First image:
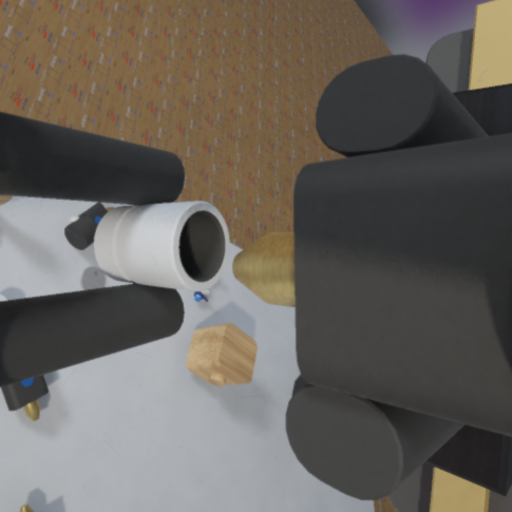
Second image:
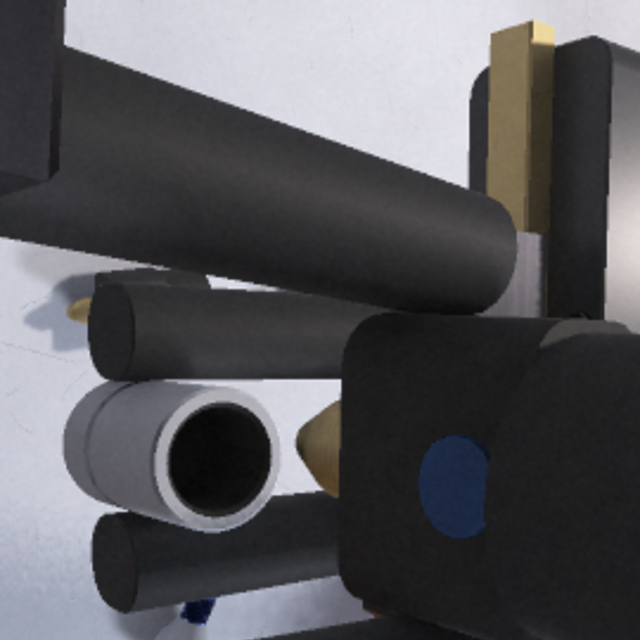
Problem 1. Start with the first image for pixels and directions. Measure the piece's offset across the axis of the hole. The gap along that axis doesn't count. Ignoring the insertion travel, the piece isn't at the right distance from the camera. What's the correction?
Move it farther from the camera.
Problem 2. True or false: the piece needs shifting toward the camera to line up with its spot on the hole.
False
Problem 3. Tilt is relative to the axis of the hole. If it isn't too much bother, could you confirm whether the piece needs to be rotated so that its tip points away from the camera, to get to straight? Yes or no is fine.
No
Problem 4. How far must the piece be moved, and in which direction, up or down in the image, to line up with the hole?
3.1 mm up
